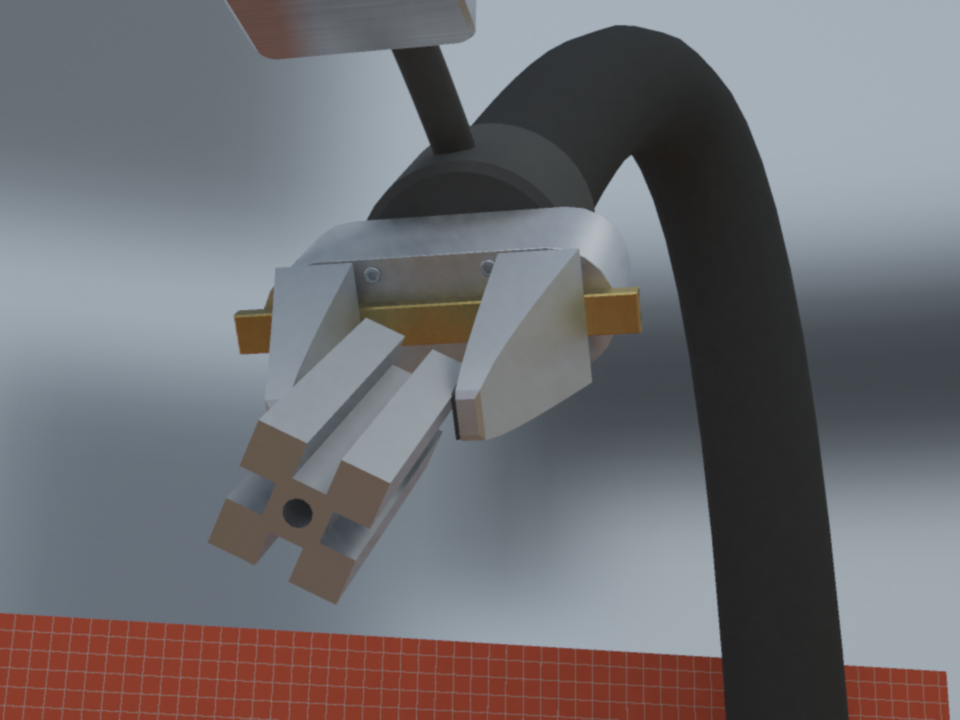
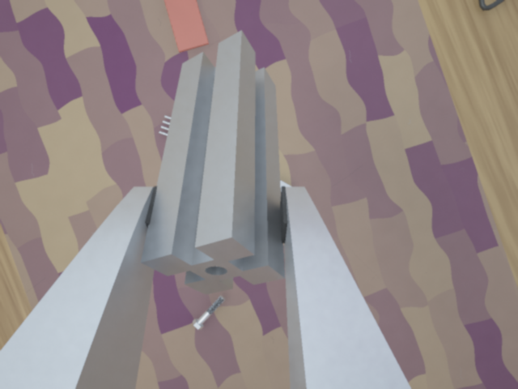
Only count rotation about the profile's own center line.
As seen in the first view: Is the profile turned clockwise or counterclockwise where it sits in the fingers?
clockwise

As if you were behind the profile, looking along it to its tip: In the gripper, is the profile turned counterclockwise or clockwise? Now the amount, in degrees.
29 degrees counterclockwise

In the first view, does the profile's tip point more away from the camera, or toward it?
toward

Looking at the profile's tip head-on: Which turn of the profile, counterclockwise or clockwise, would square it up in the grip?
counterclockwise
